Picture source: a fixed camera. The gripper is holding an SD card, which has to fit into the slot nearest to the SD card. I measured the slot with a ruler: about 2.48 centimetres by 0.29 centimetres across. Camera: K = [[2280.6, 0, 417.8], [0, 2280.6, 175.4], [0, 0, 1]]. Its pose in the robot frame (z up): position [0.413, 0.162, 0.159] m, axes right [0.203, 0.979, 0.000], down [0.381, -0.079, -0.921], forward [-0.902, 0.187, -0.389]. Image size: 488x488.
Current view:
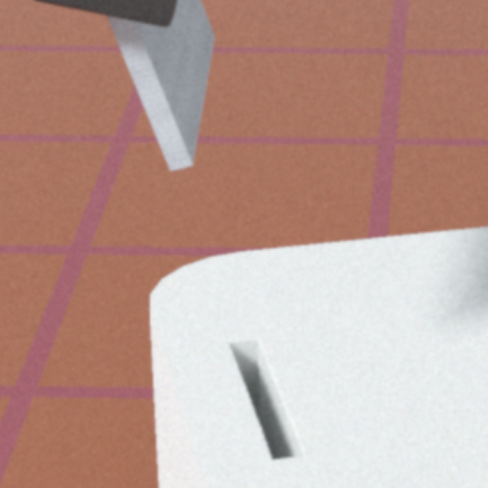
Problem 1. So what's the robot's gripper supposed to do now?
Swing the SD card's top 17 deg right and 7 deg away from the camera, pivoting on its bottom. Roll it 15 deg counterclockwise, as seen from its top. Move the SD card 5.7 mm right and 1.4 mm toward the camera. Then slide it straight in.

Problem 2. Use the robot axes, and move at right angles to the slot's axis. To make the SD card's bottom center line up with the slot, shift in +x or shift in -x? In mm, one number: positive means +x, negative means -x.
2.0

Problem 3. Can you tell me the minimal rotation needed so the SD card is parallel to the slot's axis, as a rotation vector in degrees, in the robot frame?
[-18, -5, 0]
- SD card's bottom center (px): (194, 102)
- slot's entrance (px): (265, 395)
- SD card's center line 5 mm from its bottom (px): (176, 57)
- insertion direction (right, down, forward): [0.00, 0.92, 0.39]
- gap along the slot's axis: 30.4 mm
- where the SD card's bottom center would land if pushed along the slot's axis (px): (206, 391)
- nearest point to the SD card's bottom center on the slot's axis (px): (256, 105)
